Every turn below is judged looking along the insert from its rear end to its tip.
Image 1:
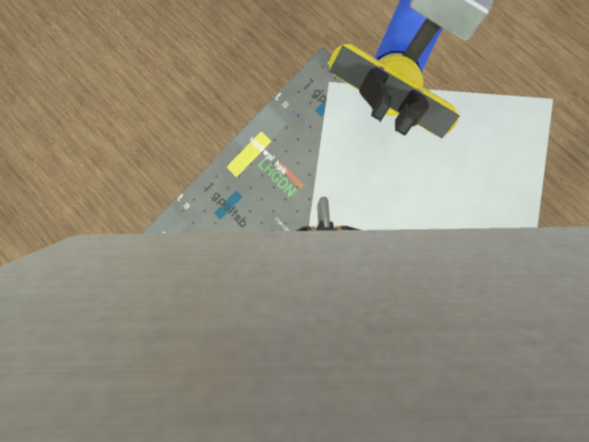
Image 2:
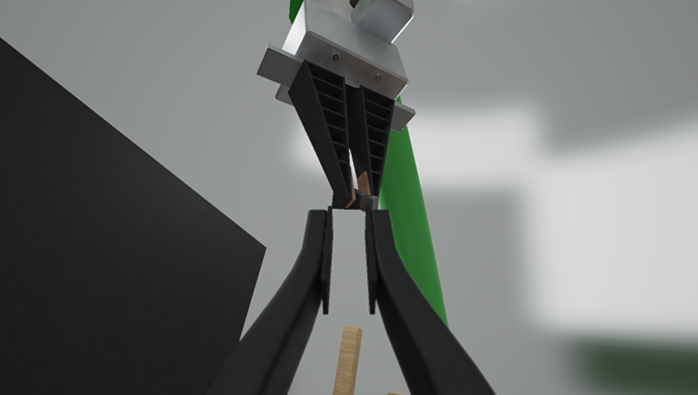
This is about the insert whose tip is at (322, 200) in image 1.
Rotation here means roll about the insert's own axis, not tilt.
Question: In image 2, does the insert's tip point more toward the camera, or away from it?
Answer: toward
